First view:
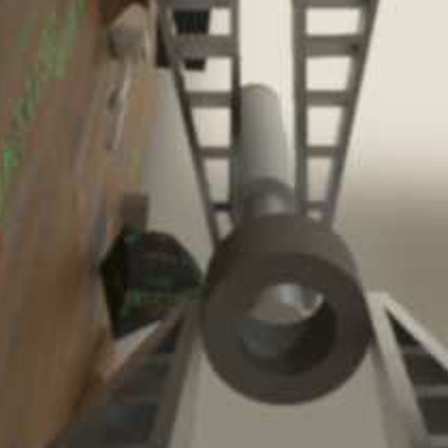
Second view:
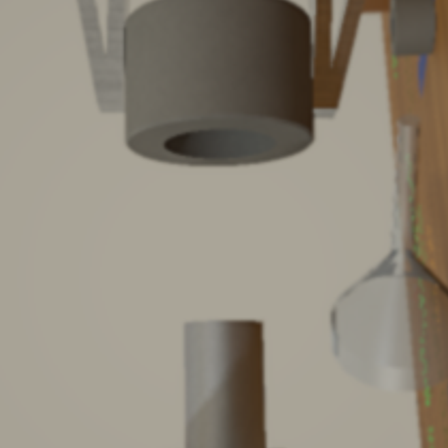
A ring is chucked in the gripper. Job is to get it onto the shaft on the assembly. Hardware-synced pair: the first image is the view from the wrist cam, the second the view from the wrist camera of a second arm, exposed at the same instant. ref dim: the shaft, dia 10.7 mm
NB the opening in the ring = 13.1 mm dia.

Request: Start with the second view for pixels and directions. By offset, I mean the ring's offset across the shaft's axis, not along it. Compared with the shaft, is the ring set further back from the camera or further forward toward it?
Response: Further forward
